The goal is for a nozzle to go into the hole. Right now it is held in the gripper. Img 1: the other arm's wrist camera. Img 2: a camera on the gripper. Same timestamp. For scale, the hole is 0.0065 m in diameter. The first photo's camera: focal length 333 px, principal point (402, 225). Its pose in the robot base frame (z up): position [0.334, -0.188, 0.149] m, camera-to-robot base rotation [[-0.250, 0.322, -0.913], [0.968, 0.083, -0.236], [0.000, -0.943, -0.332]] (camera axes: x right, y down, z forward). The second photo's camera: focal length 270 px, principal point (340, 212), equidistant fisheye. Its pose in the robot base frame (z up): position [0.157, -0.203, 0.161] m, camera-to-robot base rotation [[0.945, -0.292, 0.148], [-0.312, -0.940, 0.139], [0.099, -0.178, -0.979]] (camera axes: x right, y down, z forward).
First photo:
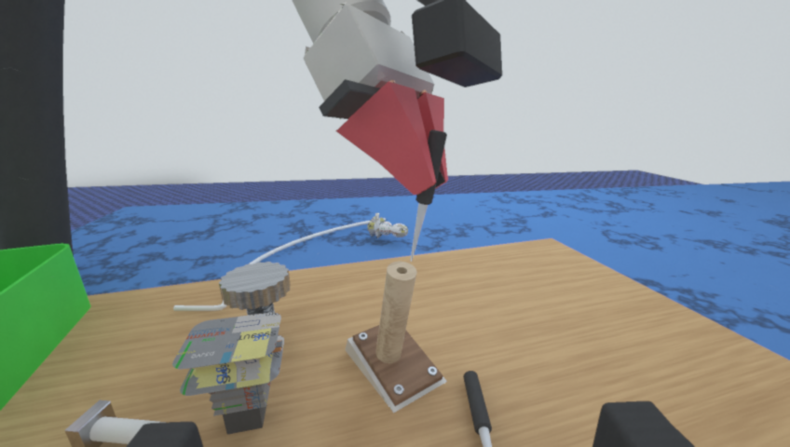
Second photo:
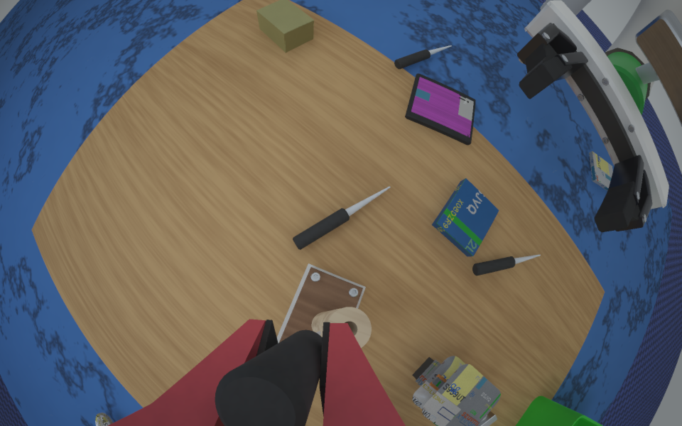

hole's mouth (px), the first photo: (401, 270)
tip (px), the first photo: (411, 260)
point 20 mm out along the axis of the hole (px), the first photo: (406, 242)
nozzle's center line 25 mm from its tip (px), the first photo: (419, 223)
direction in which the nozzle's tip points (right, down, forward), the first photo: [-0.18, 0.93, 0.33]
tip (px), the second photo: (319, 332)
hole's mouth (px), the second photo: (349, 329)
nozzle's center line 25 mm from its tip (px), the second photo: (312, 341)
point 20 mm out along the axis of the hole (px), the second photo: (362, 331)
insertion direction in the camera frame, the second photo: [-0.18, 0.38, 0.91]
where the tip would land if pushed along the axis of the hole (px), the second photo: (319, 332)
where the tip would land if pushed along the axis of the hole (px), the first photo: (411, 261)
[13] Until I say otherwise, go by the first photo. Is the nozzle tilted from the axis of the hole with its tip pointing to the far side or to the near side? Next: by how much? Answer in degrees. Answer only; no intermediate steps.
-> 11 deg to the near side
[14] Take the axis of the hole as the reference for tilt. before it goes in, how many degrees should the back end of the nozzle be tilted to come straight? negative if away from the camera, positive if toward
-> +11°
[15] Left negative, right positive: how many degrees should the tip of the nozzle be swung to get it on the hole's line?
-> 2°
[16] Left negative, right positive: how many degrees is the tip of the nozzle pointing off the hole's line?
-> -2°
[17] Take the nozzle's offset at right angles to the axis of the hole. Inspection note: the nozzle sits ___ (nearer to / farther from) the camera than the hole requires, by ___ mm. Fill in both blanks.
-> Farther from, 10.9 mm
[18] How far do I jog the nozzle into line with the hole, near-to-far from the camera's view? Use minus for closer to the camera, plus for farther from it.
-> -10.9 mm
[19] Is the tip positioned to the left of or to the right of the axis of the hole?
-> right
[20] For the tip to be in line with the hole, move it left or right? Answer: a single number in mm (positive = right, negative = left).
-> -4.5
